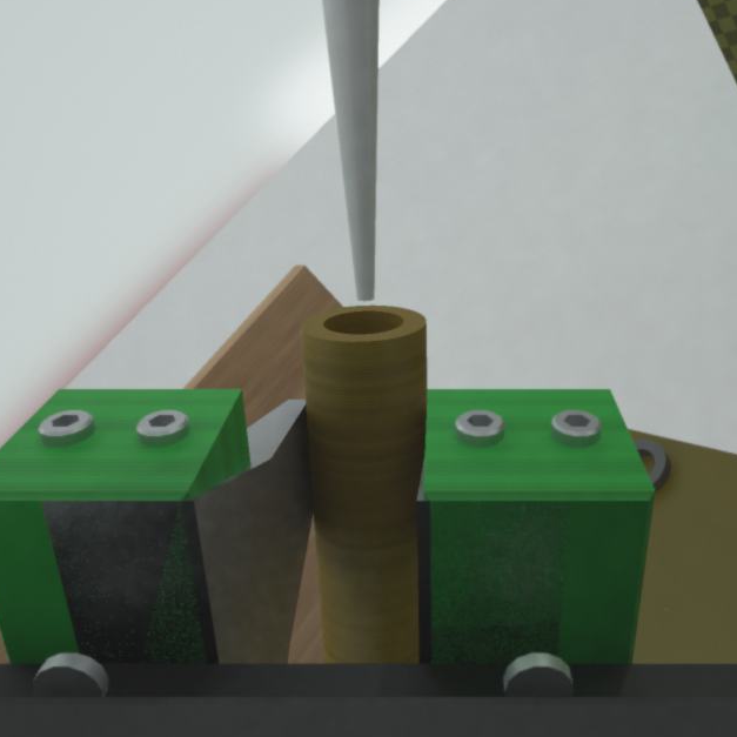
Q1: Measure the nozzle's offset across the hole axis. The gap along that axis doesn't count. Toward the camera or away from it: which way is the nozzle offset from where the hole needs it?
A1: Toward

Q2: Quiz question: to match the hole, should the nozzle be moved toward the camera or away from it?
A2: Away from it

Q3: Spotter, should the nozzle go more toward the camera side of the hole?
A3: No
